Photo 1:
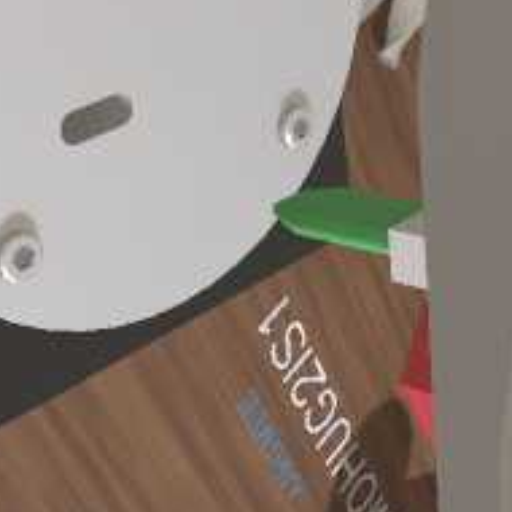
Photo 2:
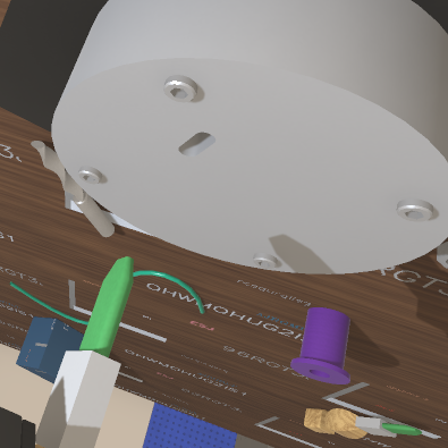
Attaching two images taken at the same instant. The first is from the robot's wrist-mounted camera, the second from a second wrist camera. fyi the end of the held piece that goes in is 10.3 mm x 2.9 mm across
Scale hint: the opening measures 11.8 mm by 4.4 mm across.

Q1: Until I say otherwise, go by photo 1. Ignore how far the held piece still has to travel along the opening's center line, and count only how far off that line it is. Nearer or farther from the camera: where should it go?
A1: nearer
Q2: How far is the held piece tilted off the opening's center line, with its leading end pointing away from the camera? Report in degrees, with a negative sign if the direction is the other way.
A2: -2
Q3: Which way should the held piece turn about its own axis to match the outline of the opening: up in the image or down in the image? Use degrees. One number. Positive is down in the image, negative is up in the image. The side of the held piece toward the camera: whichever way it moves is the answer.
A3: 3
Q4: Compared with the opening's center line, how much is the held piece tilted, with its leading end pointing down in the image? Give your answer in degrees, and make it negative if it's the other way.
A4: 2
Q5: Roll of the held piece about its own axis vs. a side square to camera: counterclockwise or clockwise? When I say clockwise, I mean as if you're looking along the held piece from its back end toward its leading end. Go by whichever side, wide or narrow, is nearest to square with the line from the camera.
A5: Counterclockwise
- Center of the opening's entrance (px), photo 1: [97, 118]
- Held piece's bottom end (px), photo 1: [288, 203]
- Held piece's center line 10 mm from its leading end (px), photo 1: [357, 218]
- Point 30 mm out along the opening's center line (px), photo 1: [268, 158]
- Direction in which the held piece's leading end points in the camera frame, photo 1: [-0.78, -0.16, 0.61]
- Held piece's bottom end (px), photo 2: [125, 259]
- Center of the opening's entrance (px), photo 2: [196, 144]
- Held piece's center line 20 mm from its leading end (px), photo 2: [91, 359]
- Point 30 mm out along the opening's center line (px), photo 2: [158, 271]
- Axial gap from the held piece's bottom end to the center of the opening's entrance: 30.0 mm
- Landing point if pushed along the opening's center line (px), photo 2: [165, 135]
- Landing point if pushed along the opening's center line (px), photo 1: [119, 160]
